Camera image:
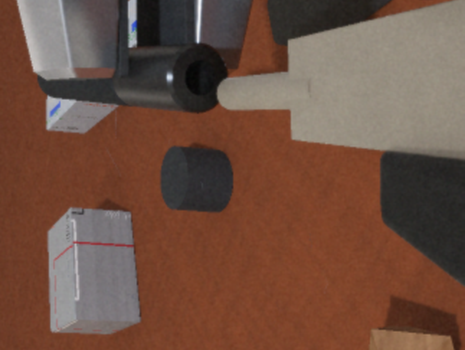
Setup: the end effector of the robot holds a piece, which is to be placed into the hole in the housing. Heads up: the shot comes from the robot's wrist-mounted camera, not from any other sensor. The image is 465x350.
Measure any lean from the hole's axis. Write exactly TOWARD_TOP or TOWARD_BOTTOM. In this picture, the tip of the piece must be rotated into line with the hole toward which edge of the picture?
TOWARD_TOP
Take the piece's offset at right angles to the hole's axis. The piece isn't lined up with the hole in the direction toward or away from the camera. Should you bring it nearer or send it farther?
Nearer
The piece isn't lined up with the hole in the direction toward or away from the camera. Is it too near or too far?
Too far
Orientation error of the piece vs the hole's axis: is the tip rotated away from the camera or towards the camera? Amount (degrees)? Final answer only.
6° away
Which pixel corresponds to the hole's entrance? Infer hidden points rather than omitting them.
[200, 77]
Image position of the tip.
[231, 93]
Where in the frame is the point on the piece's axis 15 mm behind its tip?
[319, 88]
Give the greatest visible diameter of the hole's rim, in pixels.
35
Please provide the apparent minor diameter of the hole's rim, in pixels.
30
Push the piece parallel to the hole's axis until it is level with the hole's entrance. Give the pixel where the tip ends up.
[223, 93]
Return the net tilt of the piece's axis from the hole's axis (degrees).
7
